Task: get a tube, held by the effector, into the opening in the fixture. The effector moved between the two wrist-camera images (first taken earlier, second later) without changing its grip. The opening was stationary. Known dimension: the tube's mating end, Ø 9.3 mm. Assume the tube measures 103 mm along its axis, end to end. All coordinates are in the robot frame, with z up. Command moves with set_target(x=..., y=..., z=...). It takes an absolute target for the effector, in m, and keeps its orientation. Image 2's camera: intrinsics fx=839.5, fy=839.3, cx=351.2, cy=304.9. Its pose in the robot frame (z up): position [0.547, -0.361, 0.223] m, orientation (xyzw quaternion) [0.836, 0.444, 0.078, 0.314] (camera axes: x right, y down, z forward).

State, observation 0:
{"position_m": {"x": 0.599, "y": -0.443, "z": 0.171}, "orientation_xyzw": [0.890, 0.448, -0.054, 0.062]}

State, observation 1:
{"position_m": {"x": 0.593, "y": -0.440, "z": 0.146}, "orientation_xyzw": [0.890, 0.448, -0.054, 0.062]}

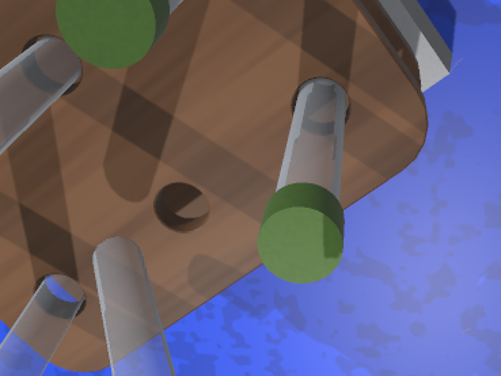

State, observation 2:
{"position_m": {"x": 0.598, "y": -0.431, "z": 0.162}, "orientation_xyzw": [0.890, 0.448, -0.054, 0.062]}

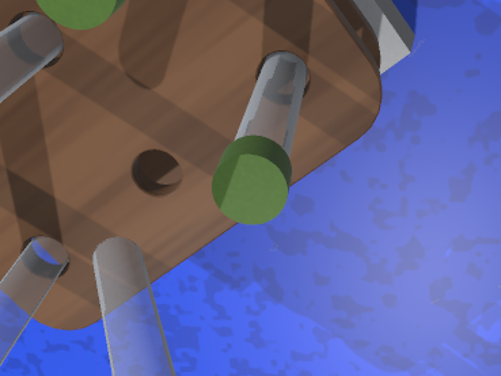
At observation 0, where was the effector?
{"x": 0.599, "y": -0.443, "z": 0.171}

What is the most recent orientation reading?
[0.890, 0.448, -0.054, 0.062]

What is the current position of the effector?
{"x": 0.598, "y": -0.431, "z": 0.162}

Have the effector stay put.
set_target(x=0.598, y=-0.431, z=0.162)
